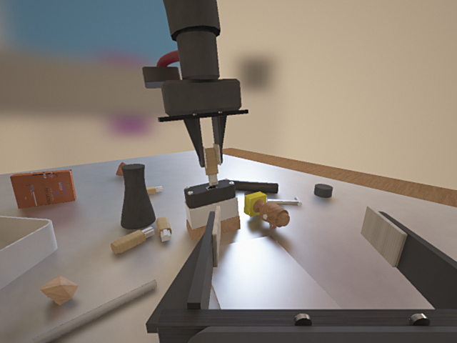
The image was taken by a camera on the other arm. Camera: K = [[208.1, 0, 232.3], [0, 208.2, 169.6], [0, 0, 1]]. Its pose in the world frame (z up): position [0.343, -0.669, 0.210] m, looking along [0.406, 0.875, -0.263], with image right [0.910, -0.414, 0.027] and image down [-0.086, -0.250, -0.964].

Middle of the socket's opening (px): (211, 187)
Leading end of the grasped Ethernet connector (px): (213, 184)
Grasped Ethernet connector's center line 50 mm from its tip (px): (208, 150)
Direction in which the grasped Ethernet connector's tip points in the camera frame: [0.14, 0.99, 0.08]
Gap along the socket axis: 1.5 mm
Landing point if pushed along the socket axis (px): (213, 185)
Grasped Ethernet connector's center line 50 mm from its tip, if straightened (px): (210, 150)

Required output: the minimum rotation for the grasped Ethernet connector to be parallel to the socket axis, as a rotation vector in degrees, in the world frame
[14, -2, 1]

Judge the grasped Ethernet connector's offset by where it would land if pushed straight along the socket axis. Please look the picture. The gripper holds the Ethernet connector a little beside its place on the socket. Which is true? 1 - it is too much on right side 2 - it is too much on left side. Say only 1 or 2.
1

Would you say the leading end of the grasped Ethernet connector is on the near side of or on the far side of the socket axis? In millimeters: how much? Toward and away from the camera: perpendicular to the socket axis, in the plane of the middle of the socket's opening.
Can't tell exactly from this view: probably between 5.0 mm to the near side and 11.0 mm to the far side. I'd look again from closer, or from another side.

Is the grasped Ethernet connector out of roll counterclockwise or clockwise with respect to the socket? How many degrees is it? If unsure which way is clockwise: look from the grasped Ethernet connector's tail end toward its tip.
Can't tell exactly from this view: probably between 34 deg clockwise and 23 deg counterclockwise. A closer look or another angle would help.

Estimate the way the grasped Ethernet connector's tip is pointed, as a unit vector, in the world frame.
[0.07, -0.24, -0.97]

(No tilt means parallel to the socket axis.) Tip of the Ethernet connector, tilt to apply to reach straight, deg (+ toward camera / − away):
-14°

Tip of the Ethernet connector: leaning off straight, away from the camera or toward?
Toward
